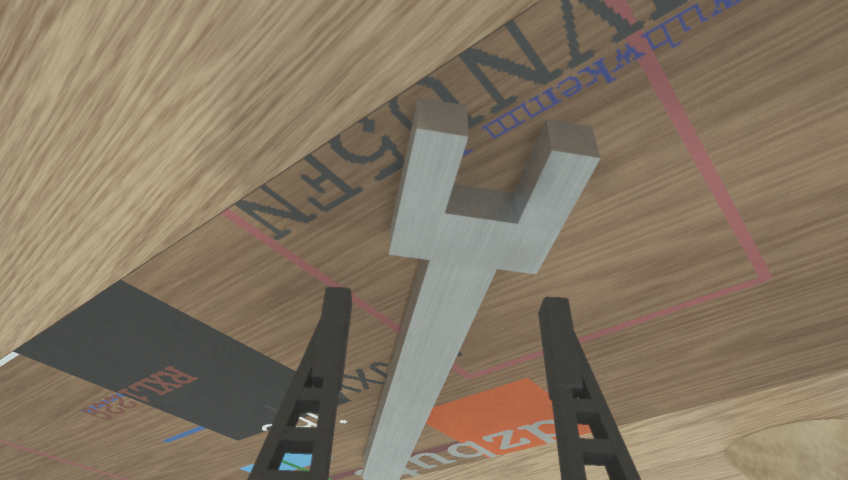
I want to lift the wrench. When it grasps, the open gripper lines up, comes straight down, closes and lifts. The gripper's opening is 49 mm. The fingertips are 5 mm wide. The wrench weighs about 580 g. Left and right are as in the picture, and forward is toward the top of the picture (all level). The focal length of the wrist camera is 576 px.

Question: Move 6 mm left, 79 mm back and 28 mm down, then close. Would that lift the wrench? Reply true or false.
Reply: true
